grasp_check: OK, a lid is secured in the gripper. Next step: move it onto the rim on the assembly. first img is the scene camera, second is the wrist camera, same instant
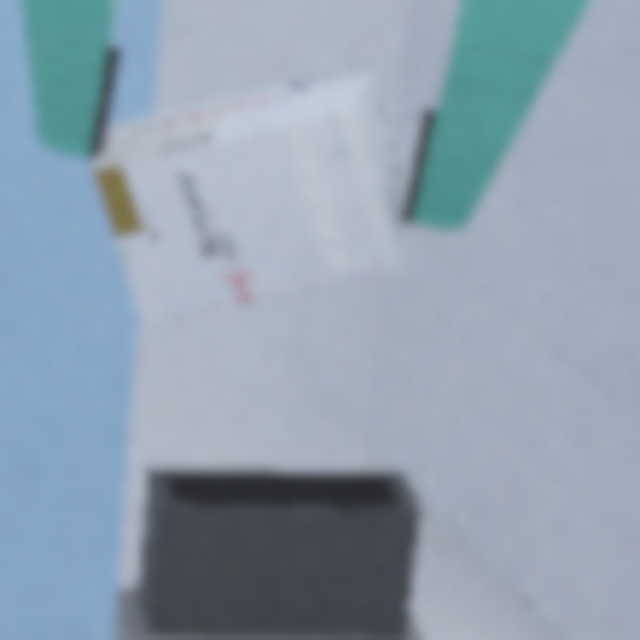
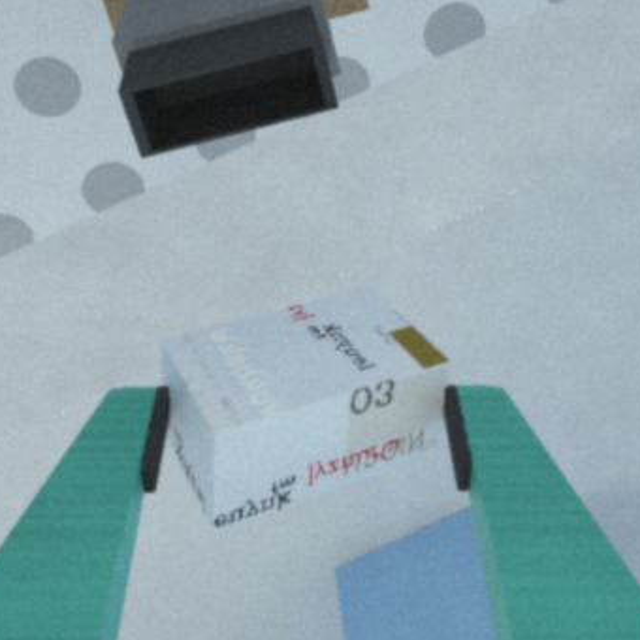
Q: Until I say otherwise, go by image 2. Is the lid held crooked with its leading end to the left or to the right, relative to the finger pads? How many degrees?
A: 26° left

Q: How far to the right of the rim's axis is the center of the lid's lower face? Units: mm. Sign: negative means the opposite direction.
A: 4.6

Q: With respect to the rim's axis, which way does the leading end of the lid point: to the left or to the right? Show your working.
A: Leading end at (270, 352)
20 mm back along its center line: (318, 416)
If it were straight, that would be at (277, 432)
The difference has a component of 42.1 px to the right
At about 5.84 px/mm, that's 42.1 / 5.84 = 7.2 mm
Its back end leans asin(7.2 / 20) = 21° that way, so its leading end points to the left
So: Left

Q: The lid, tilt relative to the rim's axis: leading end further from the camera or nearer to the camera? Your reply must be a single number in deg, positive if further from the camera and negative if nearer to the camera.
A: 4

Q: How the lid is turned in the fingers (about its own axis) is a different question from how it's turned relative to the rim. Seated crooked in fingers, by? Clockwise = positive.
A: +2°

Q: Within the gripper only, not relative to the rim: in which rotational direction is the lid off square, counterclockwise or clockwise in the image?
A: Clockwise

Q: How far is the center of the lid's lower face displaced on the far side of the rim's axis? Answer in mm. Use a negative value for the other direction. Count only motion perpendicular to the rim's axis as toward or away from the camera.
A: 45.5

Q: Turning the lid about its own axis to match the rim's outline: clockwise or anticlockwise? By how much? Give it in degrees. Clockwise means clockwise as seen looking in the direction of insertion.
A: 17° anticlockwise

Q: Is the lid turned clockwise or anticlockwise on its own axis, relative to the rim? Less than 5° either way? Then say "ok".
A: Clockwise
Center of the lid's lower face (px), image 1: (280, 271)
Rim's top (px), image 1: (283, 489)
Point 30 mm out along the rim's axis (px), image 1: (300, 302)
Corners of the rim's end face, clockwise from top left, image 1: (146, 466), (404, 472), (421, 511), (157, 506)
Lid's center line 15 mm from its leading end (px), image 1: (253, 187)
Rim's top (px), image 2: (230, 100)
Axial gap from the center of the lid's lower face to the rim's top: 18.1 mm
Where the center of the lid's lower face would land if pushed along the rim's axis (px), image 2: (265, 294)
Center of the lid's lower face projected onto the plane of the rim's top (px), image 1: (270, 377)

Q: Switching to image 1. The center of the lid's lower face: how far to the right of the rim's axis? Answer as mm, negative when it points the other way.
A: -3.5

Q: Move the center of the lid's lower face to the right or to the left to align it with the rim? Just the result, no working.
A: Right

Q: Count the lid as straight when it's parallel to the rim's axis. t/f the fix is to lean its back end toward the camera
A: false
